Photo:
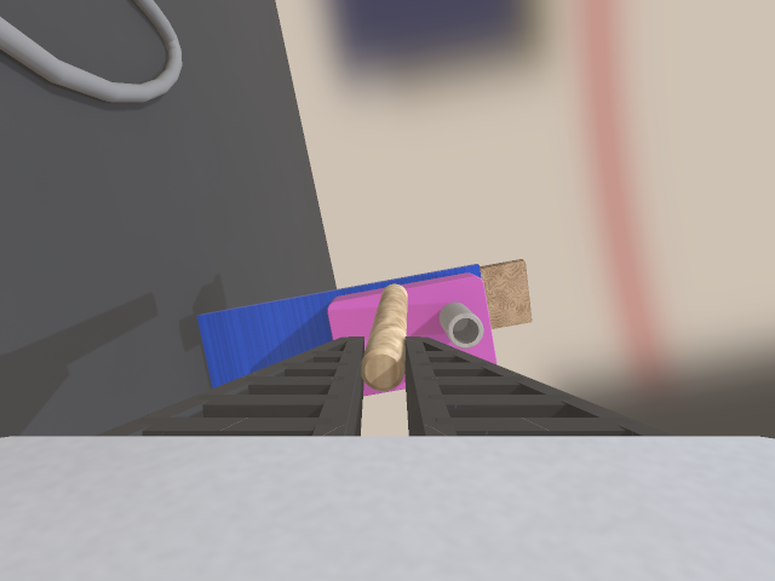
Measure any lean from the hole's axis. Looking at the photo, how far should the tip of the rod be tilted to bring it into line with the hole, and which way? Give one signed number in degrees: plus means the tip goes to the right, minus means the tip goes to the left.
-3°

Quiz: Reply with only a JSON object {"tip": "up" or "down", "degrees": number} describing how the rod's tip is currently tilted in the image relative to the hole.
{"tip": "up", "degrees": 4}

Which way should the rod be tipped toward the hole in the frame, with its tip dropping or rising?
dropping

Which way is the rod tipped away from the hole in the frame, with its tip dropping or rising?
rising

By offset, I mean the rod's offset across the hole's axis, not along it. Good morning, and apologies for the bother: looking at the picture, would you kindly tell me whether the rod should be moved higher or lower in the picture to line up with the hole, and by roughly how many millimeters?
Lower, by 13.2 mm

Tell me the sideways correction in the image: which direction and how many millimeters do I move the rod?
Right, 24.6 mm
